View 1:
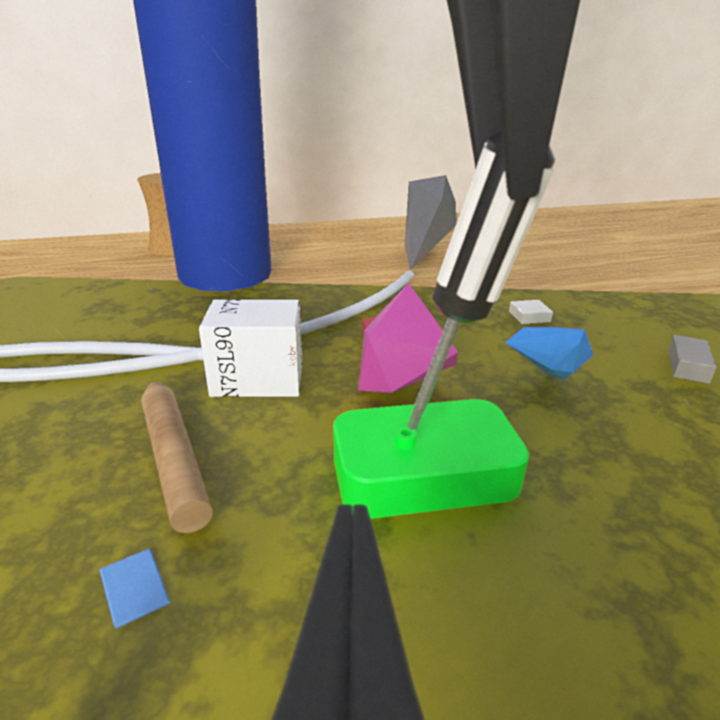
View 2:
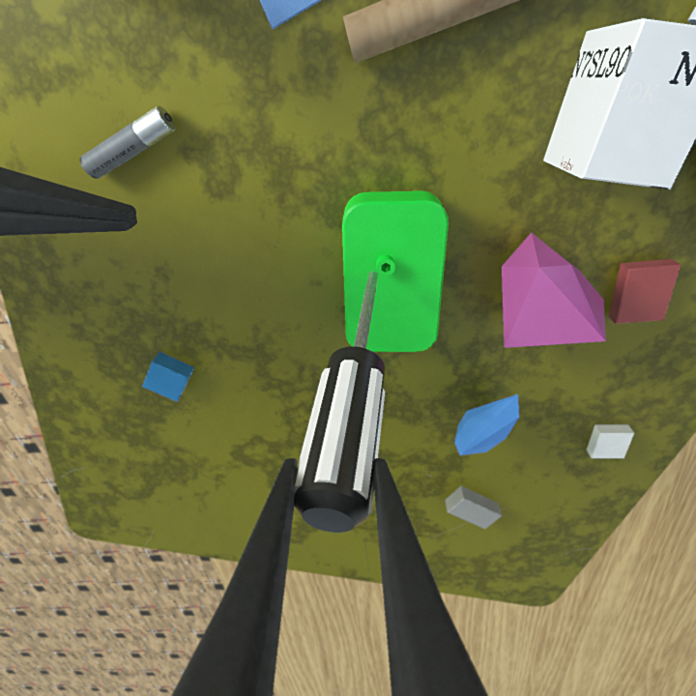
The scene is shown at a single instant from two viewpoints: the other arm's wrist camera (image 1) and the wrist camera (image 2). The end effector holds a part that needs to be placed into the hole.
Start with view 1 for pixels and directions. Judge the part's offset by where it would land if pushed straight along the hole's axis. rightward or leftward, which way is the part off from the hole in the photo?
rightward
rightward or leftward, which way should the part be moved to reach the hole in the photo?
leftward
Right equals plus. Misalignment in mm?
2.0 mm
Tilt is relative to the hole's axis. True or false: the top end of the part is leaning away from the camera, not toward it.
False
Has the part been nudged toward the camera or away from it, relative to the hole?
Toward it
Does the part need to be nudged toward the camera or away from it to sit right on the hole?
Away from it
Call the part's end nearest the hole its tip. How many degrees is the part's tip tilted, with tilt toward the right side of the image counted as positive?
-13°
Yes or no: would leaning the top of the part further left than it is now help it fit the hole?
yes
